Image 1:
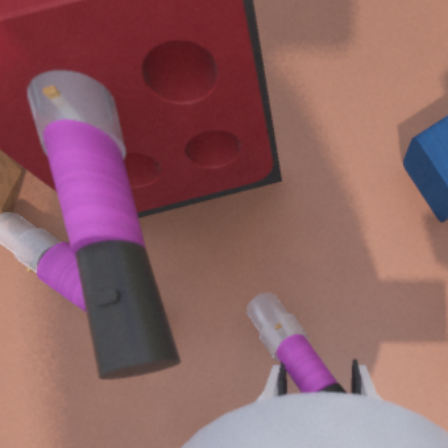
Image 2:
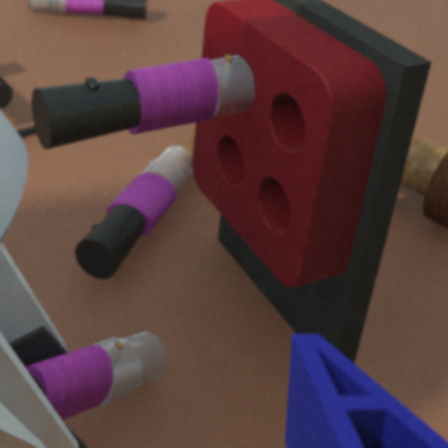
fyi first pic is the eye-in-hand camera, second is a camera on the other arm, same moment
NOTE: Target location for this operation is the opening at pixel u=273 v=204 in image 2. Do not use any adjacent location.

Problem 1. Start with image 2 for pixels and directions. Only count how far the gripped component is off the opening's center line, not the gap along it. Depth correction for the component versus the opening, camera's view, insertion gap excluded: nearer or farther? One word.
nearer

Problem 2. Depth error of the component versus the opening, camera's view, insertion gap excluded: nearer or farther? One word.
farther

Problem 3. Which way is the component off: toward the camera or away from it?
Away from the camera, 30.8 mm.

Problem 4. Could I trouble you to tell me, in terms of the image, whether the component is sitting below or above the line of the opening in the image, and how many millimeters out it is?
Below, 27.4 mm

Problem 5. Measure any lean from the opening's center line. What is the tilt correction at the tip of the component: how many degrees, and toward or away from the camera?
28° toward the camera

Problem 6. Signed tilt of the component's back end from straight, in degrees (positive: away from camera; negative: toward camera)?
-28°

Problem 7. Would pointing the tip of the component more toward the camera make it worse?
No
